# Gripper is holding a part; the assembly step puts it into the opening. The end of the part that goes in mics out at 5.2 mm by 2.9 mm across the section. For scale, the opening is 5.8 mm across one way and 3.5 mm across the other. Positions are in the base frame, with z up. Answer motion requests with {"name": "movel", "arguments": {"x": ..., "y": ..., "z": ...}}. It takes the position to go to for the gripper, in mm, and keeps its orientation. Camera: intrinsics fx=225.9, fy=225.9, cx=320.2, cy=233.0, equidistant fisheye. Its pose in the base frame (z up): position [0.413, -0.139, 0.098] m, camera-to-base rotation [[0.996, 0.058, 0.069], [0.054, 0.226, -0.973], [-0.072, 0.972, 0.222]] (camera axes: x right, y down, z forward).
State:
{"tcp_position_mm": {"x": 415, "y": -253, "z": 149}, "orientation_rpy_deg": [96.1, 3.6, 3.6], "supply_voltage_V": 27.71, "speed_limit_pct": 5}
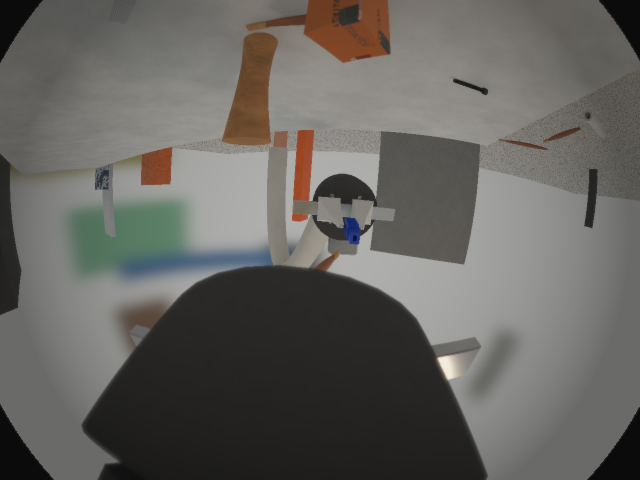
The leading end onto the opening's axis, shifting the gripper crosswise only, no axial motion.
{"name": "movel", "arguments": {"x": 430, "y": -251, "z": 143}}
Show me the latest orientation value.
[96.1, 3.6, 3.6]
